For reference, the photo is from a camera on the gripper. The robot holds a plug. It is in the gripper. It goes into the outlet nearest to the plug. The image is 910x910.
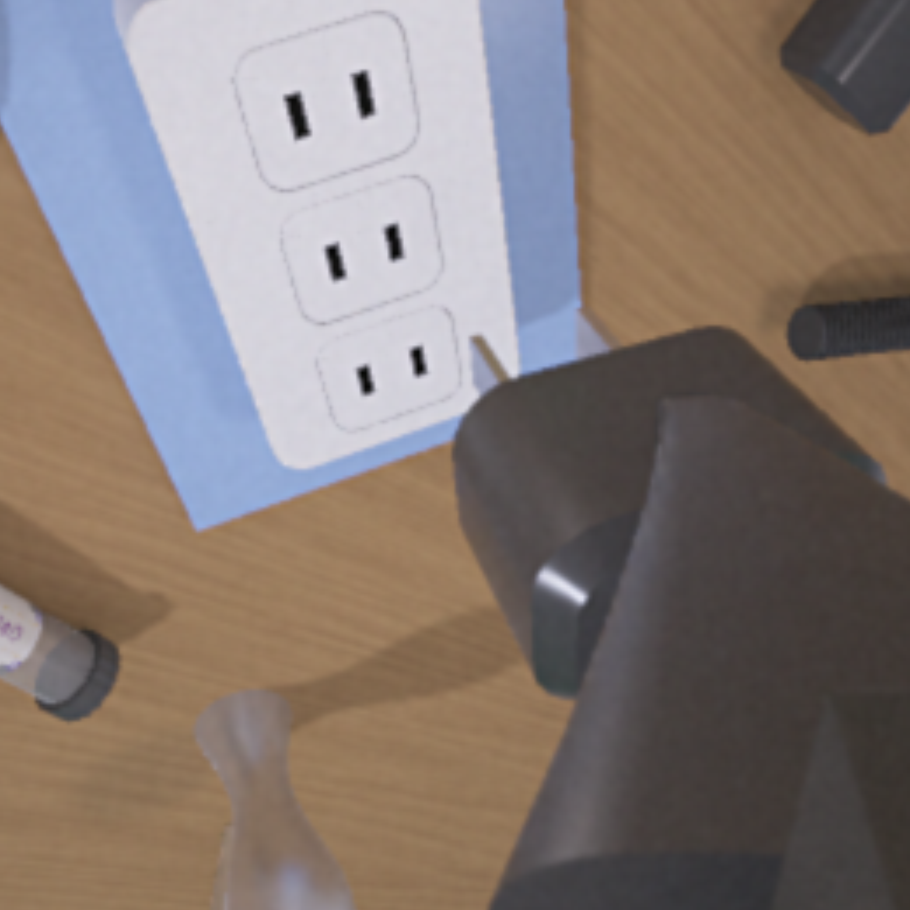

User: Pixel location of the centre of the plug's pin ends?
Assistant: x=528, y=343
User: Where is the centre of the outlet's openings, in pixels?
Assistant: x=330, y=105
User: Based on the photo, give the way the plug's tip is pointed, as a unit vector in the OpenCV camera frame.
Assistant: [-0.27, -0.66, 0.70]
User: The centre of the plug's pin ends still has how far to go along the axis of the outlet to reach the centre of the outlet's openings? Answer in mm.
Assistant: 89 mm
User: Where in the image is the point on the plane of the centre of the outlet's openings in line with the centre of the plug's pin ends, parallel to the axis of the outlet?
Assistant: x=329, y=98
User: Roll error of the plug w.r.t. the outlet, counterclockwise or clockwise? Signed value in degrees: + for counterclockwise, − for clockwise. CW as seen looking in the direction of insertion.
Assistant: -4
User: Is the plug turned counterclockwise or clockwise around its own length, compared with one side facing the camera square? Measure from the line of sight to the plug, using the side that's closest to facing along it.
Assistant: clockwise
